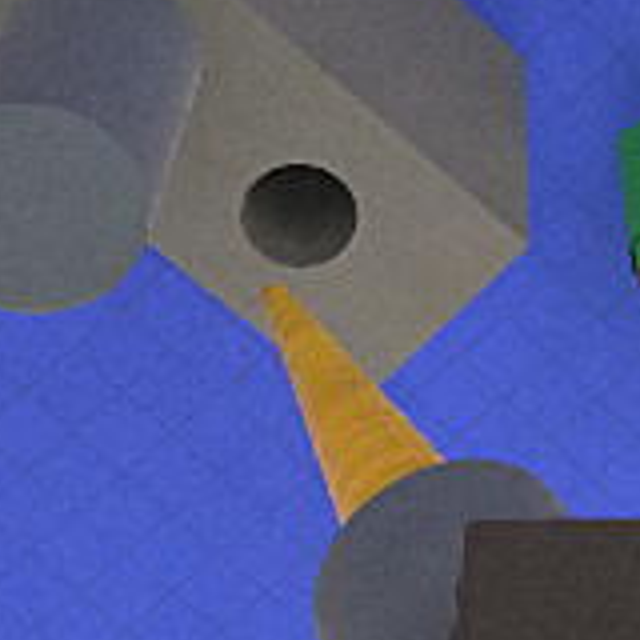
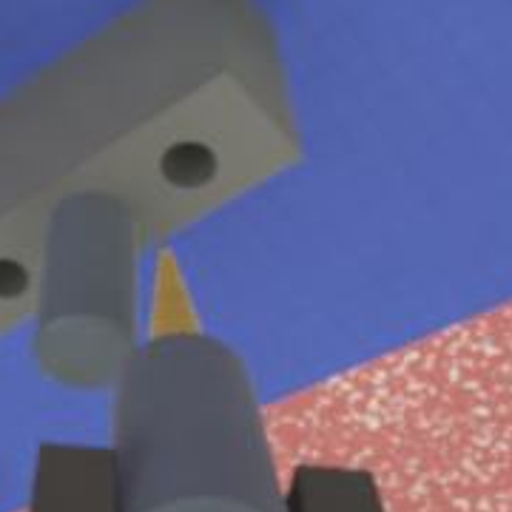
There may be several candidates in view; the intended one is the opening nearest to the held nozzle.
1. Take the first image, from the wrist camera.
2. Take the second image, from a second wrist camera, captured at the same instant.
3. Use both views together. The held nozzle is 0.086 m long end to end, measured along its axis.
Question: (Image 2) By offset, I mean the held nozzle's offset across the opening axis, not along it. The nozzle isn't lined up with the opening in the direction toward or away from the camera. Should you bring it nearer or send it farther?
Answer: Farther
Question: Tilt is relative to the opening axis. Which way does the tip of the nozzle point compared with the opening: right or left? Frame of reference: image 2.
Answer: Left
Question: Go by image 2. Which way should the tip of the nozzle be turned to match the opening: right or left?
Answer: Right
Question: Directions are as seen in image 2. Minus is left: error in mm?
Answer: -5.4 mm
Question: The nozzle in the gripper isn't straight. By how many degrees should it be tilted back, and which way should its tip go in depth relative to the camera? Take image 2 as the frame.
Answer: 19°, tip toward the camera
